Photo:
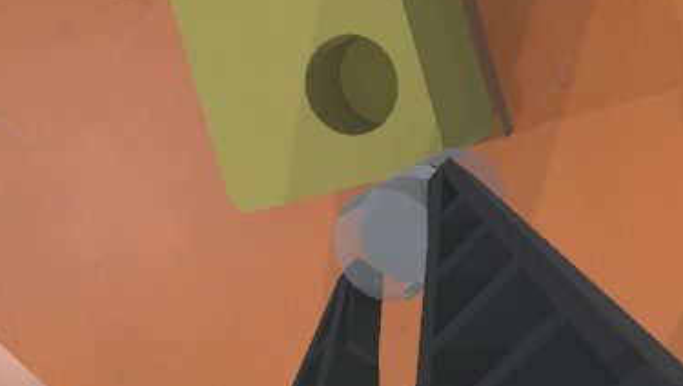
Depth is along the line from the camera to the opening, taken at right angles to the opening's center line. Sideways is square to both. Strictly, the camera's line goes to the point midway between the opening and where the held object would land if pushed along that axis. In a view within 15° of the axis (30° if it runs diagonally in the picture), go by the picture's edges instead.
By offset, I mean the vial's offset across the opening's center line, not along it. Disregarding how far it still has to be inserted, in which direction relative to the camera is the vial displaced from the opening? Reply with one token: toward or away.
toward
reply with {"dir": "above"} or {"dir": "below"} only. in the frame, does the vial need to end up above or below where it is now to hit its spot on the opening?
{"dir": "above"}
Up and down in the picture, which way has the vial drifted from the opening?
Down
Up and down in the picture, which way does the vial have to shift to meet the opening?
Up
